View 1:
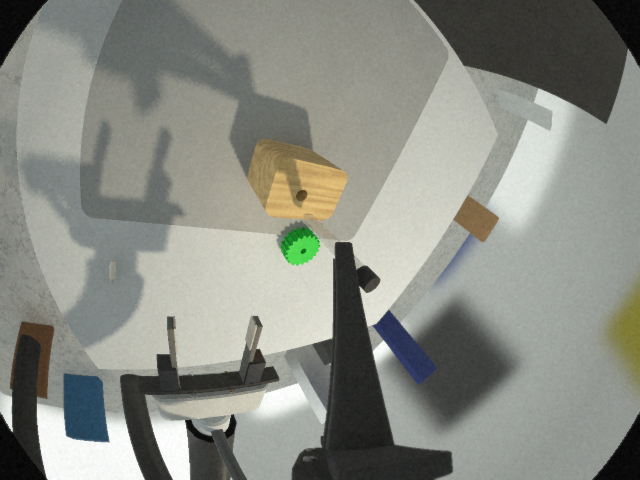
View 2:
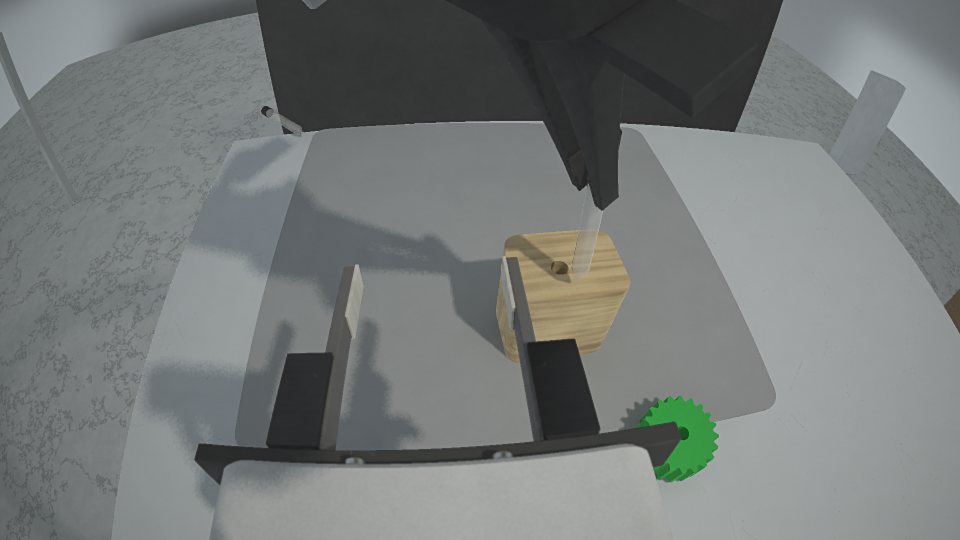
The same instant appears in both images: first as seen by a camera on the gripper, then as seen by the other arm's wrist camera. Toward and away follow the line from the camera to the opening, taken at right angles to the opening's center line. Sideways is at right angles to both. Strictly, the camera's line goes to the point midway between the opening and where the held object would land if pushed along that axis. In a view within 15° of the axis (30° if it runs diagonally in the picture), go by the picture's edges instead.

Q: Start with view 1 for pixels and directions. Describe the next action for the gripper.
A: Tilt the gripped sample tube's rear end 3 degrees left and 4 degrees away from the camera, pivoting on its tip. Shift the gripped sample tube 0.93 cm right and 1.30 cm toward the camera. Then push it straight in.
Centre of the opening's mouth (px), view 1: (301,195)
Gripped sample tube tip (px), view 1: (304,214)
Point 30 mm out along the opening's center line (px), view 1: (318,212)
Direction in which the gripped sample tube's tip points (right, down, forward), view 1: [-0.48, -0.52, 0.70]
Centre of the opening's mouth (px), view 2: (559,267)
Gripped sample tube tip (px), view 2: (577,278)
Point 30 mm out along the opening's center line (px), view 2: (569,231)
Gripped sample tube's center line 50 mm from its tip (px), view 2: (593,209)
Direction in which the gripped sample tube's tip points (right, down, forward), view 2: [-0.01, 0.71, 0.71]
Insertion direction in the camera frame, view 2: [-0.05, 0.65, 0.76]
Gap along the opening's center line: 0.66 cm
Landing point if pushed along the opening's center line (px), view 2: (575,286)
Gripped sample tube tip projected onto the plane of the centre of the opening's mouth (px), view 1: (301,210)
